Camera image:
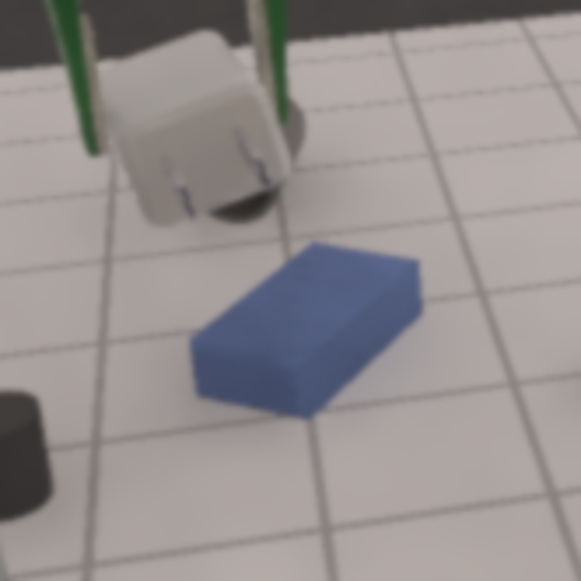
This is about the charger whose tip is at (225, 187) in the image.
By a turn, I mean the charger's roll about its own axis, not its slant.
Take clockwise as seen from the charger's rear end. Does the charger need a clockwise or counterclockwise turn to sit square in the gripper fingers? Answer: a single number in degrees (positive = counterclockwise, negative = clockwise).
12

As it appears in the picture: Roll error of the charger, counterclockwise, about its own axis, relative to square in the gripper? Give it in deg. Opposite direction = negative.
12

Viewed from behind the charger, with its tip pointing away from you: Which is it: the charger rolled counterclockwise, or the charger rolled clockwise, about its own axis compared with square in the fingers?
Clockwise

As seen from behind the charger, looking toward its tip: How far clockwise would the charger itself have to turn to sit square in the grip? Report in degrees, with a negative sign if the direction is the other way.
-12
